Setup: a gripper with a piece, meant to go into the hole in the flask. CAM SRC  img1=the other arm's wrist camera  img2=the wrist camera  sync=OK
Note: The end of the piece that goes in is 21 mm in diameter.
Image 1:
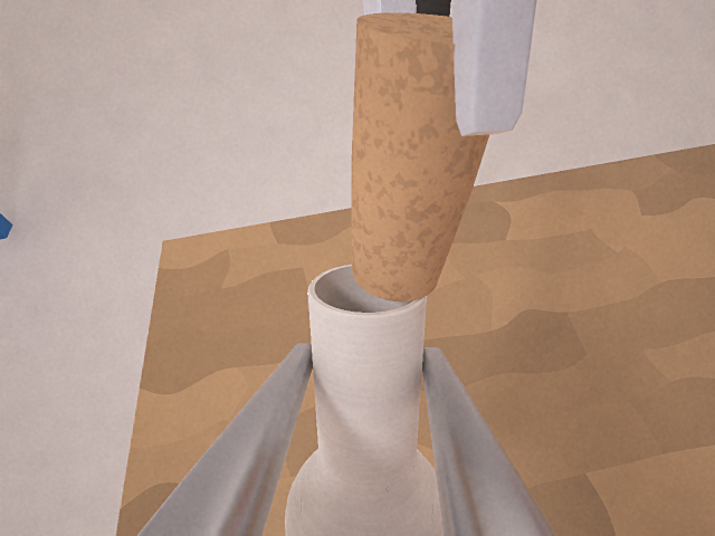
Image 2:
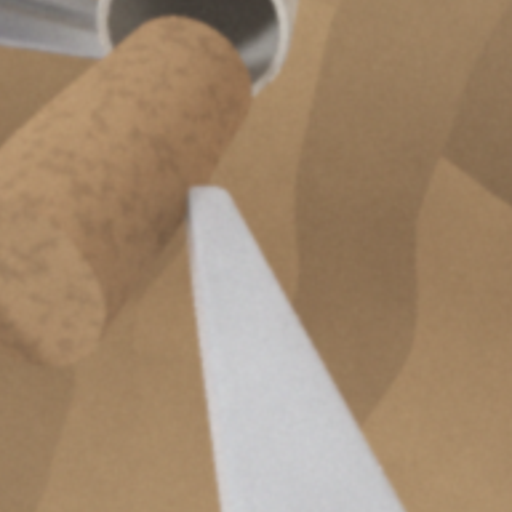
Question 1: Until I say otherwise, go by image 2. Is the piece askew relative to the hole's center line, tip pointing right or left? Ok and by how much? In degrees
16° right
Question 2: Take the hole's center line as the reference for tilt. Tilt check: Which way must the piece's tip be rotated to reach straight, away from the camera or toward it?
The tip must be rotated 5° away from the camera.
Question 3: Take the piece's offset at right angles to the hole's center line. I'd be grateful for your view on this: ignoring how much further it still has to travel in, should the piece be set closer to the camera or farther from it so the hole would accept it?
closer
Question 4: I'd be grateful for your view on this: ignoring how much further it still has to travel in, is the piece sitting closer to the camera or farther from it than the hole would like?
farther
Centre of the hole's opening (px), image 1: (367, 285)
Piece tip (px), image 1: (394, 271)
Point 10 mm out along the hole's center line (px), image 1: (367, 240)
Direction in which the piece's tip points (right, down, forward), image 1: [-0.07, 0.77, 0.64]
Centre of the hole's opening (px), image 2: (192, 28)
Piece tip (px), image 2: (186, 79)
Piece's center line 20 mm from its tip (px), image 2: (114, 163)
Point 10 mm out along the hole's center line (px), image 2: (180, 70)
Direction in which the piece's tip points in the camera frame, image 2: [0.49, -0.54, 0.68]
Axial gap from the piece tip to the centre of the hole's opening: 2.6 mm
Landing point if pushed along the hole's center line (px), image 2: (189, 69)
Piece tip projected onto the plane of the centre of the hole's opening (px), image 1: (394, 283)
